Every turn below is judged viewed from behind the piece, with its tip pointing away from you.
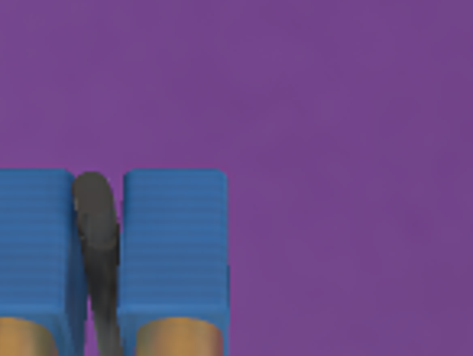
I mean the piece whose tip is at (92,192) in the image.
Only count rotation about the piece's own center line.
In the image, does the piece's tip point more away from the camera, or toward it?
Toward
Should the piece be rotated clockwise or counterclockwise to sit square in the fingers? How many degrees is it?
Counterclockwise, 20°
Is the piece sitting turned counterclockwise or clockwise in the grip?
Clockwise
